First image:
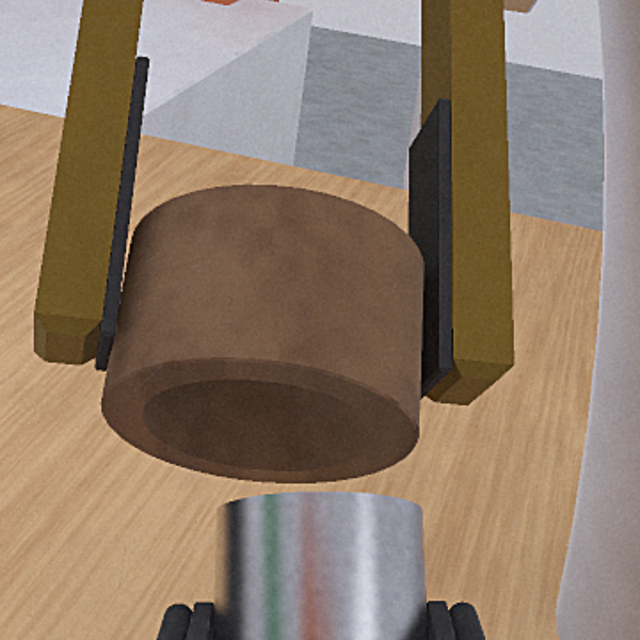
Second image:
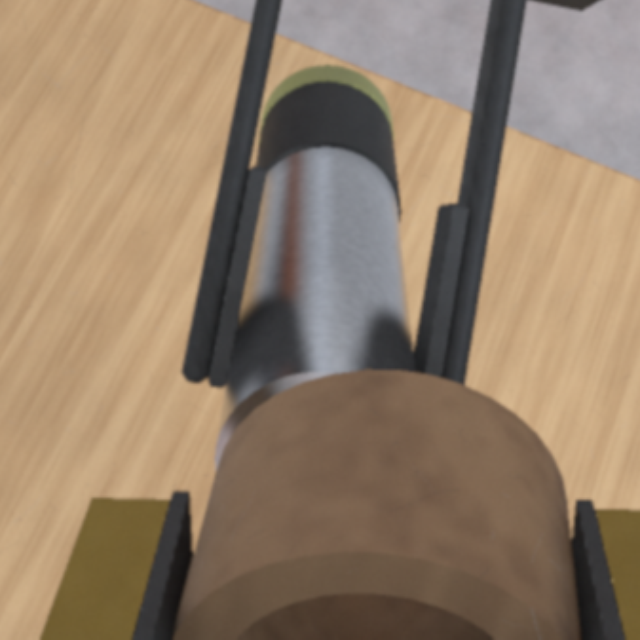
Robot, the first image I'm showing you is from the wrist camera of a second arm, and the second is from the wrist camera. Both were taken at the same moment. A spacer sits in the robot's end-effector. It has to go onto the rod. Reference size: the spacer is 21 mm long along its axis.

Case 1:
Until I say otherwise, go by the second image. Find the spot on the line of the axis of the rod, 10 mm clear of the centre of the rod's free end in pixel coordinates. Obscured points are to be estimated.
(319, 526)
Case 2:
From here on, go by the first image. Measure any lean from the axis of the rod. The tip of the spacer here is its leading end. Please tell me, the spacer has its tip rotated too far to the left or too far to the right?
Too far to the left.
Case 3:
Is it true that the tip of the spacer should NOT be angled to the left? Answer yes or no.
yes
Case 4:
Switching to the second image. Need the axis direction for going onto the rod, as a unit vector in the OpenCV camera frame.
[-0.04, -0.34, 0.94]
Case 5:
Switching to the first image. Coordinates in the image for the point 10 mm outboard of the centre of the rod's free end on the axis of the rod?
(318, 423)
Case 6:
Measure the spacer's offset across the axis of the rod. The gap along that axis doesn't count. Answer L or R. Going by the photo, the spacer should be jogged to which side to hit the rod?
R
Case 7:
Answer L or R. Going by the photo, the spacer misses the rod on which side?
L
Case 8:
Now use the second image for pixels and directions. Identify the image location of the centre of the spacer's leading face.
(389, 504)
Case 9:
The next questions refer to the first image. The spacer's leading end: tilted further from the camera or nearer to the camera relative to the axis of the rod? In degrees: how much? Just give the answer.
8° nearer
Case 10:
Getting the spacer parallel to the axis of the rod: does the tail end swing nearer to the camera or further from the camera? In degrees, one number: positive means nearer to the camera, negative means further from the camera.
+8
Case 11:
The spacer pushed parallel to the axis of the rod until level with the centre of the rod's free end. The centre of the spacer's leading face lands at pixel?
(258, 507)
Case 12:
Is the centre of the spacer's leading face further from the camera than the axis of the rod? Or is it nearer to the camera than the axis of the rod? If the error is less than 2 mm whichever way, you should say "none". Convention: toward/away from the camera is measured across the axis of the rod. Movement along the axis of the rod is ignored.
Nearer
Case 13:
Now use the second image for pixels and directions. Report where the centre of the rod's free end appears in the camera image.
(320, 460)
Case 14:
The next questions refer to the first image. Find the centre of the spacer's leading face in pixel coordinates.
(259, 428)
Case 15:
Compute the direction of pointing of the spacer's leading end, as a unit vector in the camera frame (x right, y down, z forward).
[-0.08, 0.81, -0.58]
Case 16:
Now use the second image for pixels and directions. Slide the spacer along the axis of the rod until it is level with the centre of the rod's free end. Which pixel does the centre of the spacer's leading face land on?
(386, 448)
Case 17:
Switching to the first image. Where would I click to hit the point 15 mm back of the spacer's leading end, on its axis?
(271, 309)
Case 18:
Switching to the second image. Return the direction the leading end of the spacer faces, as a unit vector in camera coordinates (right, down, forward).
[0.07, -0.45, 0.89]
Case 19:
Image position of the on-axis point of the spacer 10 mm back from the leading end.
(382, 587)
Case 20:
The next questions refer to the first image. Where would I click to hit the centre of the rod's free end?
(319, 512)
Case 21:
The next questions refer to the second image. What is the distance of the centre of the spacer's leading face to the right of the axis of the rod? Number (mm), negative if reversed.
+7.3
